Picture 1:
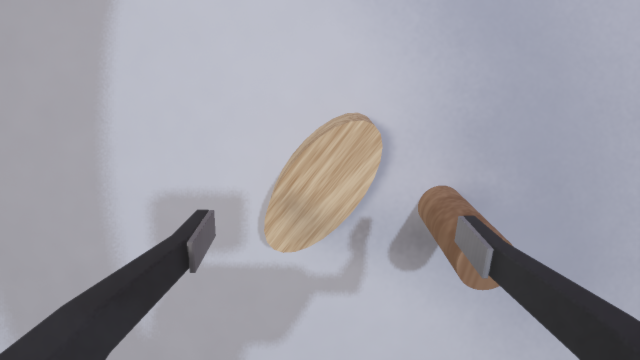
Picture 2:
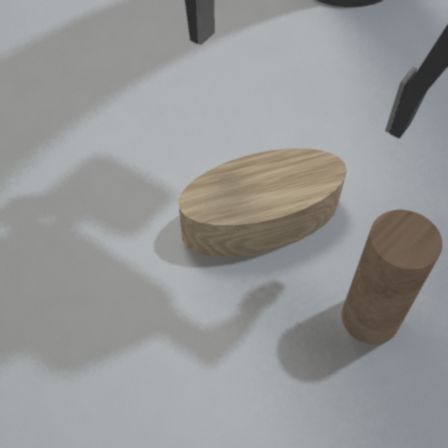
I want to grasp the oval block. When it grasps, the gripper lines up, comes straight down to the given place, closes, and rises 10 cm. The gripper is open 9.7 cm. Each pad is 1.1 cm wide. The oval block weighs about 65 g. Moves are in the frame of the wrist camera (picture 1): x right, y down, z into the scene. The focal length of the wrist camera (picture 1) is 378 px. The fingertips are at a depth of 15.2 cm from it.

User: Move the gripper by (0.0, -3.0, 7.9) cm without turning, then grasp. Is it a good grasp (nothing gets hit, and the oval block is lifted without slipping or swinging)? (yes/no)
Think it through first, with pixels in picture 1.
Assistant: Open fingertips: (250, 159) and (409, 163)
Their height above the table: 1.6 cm
Way in: clear.
The fingers overlap it by 1.5 cm from their tips.
Width at the pads: 5.5 cm
Once gripped, the pads press on it about 10° from head-on.
Weight: about 65 g
Center of mass: (320, 182), 1.5 cm horizontally from the middle of where it's gripped
The pads can hold that.
Answer: yes

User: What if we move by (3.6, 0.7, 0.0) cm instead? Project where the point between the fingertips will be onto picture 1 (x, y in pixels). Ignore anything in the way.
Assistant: (424, 243)

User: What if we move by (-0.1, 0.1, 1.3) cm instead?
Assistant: (333, 223)

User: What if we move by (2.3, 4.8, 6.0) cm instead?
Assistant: (372, 297)

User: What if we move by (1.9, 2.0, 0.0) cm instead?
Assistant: (383, 274)

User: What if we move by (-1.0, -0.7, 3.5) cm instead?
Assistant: (313, 203)

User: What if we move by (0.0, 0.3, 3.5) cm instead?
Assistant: (333, 222)

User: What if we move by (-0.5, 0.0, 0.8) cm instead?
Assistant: (322, 223)
